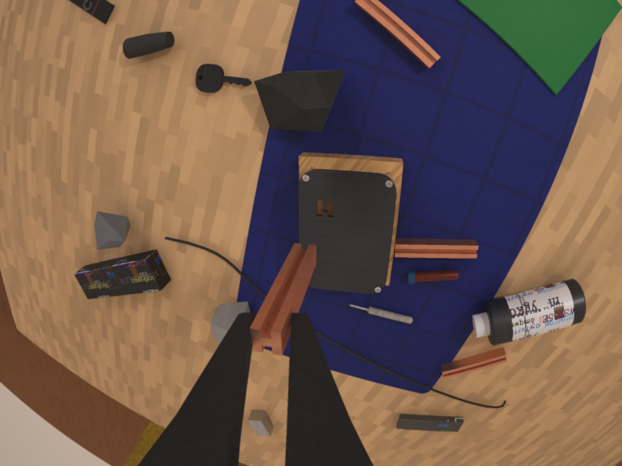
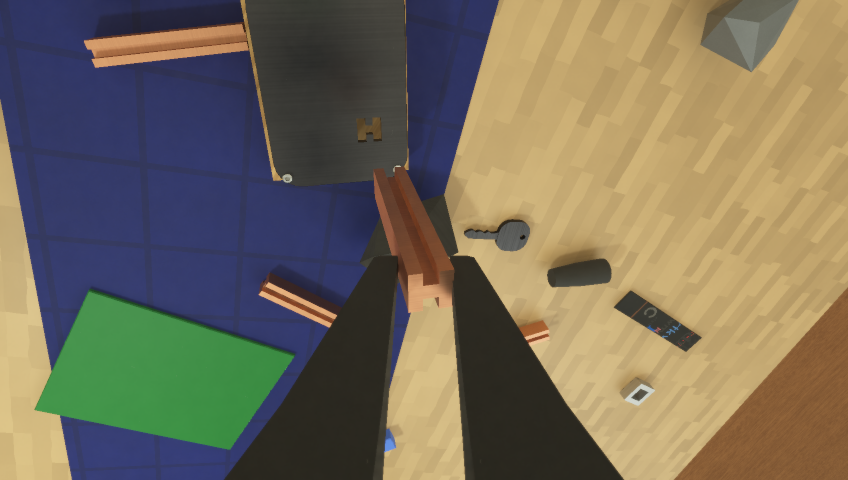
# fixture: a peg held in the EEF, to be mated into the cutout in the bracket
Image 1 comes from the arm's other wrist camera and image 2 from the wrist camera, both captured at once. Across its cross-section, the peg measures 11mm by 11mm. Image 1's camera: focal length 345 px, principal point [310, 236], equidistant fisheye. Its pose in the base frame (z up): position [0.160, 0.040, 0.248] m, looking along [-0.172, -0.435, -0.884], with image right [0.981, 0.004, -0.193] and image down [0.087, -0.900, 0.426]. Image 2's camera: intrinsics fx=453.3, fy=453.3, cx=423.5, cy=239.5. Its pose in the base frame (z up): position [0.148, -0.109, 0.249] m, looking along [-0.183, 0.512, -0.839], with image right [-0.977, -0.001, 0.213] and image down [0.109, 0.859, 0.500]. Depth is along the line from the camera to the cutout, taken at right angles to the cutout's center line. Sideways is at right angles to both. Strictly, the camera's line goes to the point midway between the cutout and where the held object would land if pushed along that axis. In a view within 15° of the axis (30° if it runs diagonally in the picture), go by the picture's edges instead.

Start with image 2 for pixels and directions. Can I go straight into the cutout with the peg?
Yes. It's lined up and straight, so guide it straight in.
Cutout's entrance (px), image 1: [324, 208]
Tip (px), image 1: [305, 253]
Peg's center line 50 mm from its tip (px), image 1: [278, 314]
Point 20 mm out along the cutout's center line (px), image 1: [319, 220]
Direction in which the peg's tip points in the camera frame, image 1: [0.19, -0.43, 0.88]
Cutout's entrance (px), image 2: [369, 130]
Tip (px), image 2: [389, 182]
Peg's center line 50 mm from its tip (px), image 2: [417, 255]
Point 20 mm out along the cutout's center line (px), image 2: [374, 143]
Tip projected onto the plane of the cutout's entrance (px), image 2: [369, 129]
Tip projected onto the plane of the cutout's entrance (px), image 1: [324, 209]
